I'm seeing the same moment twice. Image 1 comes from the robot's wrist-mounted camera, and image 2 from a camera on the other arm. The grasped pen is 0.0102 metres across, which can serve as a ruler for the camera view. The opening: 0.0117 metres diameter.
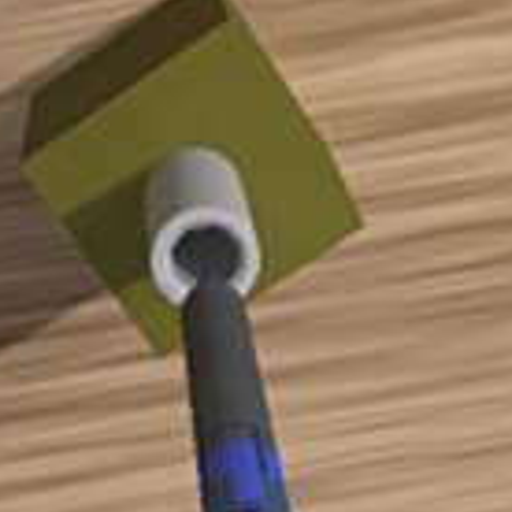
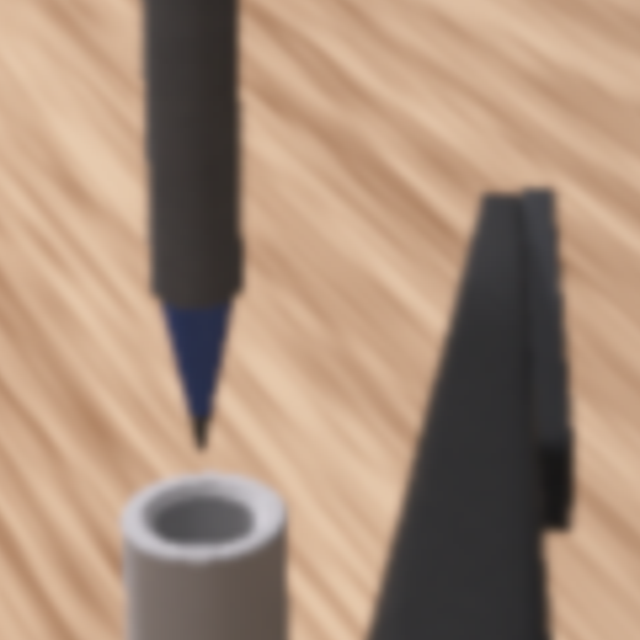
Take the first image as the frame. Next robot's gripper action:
It's lined up and straight, so slide it straight in.
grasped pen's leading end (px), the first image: (206, 274)
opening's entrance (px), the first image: (204, 261)
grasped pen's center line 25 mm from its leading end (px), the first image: (214, 323)
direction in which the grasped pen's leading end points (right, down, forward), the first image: [0.00, -0.39, 0.92]
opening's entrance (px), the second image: (204, 513)
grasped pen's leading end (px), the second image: (201, 450)
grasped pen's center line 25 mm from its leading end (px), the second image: (196, 243)
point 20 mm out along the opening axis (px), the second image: (198, 352)
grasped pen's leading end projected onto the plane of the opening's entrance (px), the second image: (203, 514)
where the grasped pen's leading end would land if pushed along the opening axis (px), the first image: (204, 260)
